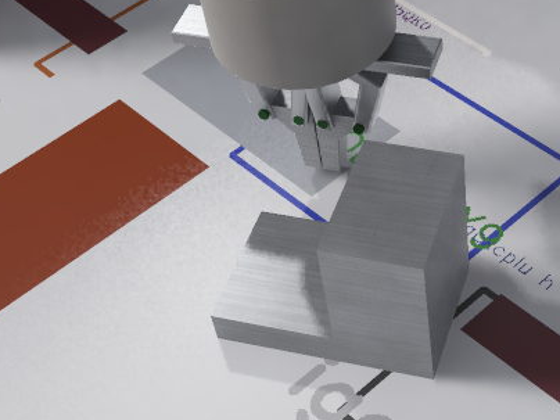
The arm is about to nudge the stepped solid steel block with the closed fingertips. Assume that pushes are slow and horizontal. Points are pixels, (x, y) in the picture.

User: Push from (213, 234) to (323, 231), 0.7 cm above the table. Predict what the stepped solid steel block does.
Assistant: It slides, and turns clockwise by about 20° (seen from above).
